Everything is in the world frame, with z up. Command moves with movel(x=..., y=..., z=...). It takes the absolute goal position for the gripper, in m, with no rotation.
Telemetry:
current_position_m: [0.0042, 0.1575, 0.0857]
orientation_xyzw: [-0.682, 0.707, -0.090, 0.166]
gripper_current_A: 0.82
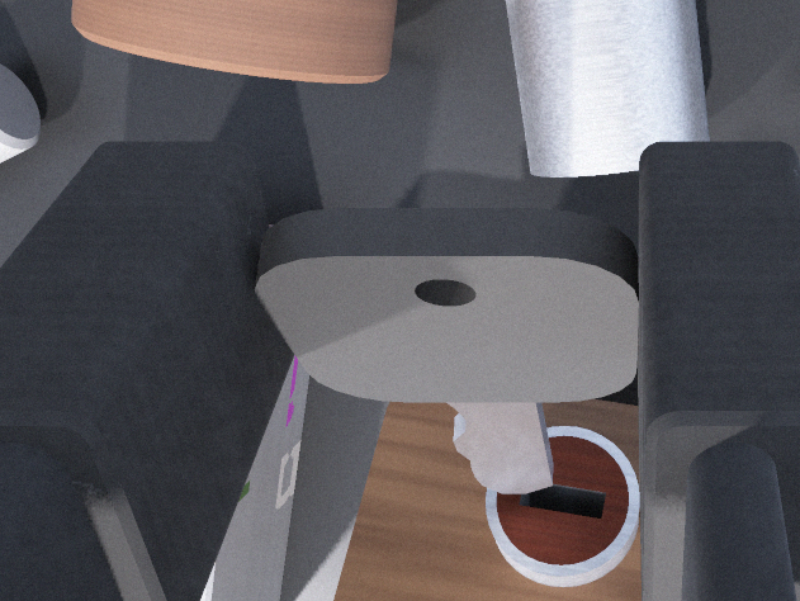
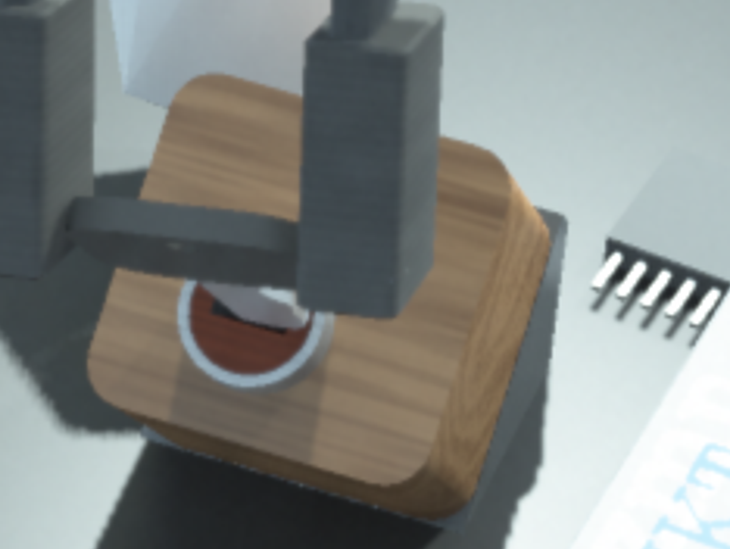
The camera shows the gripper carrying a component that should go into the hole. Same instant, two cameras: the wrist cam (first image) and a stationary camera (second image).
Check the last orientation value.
[-0.682, 0.707, -0.090, 0.166]
